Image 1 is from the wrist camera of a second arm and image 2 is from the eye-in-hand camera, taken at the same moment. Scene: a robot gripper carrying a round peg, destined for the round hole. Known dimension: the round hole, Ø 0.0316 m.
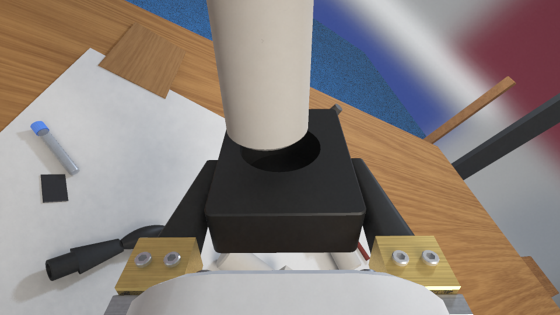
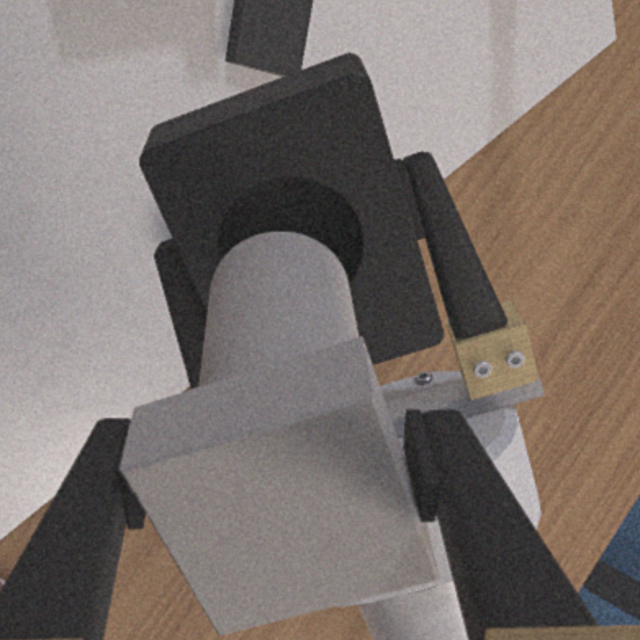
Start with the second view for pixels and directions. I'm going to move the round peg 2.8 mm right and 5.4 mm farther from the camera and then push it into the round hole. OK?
Not yet. That move goes the wrong way. Move the round peg 2.8 mm right and 5.4 mm closer to the camera. Then push it straight in.
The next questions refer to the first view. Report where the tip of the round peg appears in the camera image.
(267, 130)
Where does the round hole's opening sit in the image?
(280, 145)
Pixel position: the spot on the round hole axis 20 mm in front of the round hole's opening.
(279, 99)
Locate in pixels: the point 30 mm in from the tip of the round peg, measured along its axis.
(262, 44)
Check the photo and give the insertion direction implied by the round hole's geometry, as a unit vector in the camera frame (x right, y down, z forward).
[0.02, 0.79, 0.61]
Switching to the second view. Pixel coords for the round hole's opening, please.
(290, 247)
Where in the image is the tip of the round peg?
(279, 291)
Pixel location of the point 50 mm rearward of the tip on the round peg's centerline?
(284, 434)
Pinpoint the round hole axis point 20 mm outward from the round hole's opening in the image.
(293, 288)
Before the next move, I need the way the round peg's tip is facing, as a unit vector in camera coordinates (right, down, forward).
[-0.01, -0.54, 0.84]
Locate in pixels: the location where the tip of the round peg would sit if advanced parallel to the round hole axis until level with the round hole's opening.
(278, 271)
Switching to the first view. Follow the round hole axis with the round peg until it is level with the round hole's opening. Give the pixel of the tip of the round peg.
(268, 152)
